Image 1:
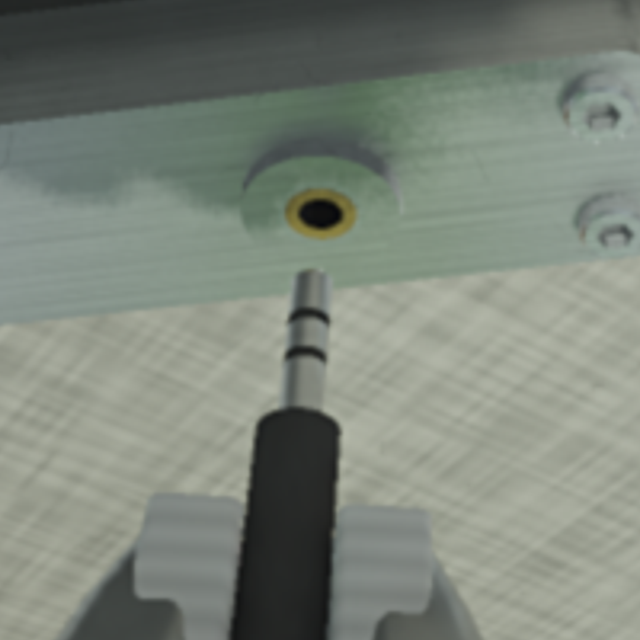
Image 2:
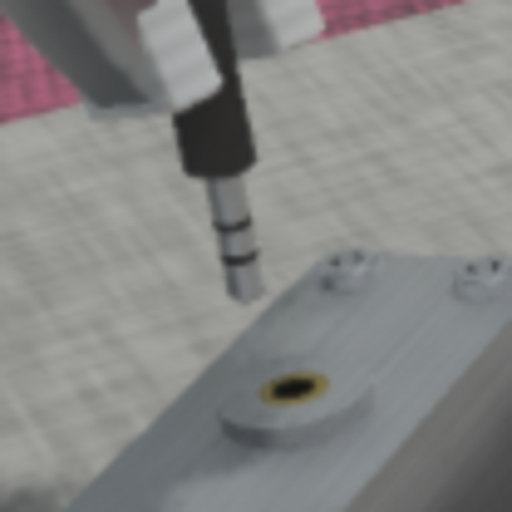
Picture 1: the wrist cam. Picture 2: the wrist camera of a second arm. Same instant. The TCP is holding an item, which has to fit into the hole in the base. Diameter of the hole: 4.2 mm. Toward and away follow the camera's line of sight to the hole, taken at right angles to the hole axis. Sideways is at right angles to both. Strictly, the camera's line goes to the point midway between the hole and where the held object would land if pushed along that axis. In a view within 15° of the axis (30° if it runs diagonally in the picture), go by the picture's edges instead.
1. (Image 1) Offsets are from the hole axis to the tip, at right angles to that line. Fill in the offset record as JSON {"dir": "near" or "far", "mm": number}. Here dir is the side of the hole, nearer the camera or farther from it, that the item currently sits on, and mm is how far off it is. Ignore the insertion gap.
{"dir": "near", "mm": 3}
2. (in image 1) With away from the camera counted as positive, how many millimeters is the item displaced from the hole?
-3 mm
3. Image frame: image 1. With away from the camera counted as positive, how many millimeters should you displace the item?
3 mm
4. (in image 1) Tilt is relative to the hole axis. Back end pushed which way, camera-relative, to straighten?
Toward the camera.
